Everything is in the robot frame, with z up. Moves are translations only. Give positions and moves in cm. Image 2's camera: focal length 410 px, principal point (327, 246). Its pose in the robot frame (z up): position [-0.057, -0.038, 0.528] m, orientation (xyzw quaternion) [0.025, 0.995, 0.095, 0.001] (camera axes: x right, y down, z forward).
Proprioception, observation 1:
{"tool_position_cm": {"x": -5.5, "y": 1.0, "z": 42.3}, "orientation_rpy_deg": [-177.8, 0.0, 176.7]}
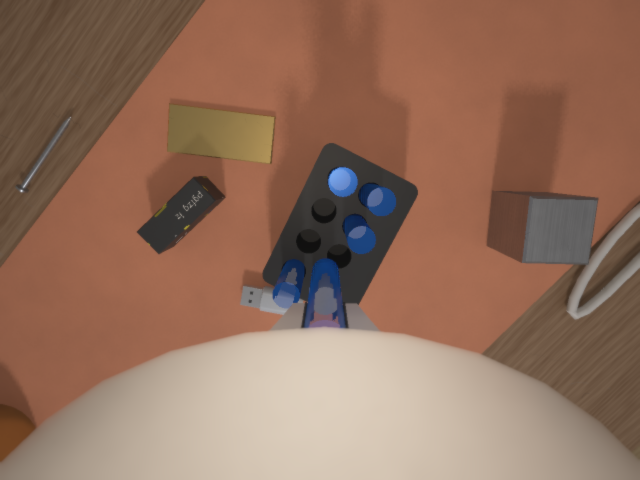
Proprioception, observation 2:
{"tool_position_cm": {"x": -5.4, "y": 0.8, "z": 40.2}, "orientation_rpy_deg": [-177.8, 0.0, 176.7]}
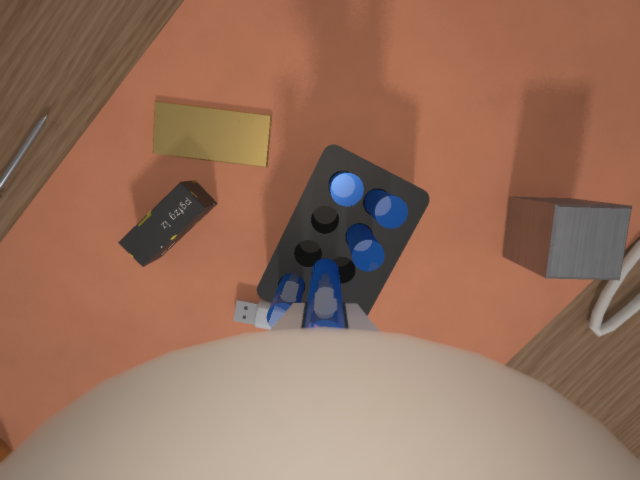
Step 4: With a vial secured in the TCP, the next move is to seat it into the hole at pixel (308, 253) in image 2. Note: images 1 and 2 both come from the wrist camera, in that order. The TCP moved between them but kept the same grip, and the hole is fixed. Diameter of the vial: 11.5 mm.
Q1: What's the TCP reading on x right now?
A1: -5.4 cm

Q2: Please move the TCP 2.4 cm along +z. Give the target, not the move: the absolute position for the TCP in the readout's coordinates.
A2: {"x": -5.4, "y": 0.8, "z": 42.6}

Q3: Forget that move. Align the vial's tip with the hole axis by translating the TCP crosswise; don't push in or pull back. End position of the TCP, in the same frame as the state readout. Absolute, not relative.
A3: {"x": -4.6, "y": 0.2, "z": 40.2}
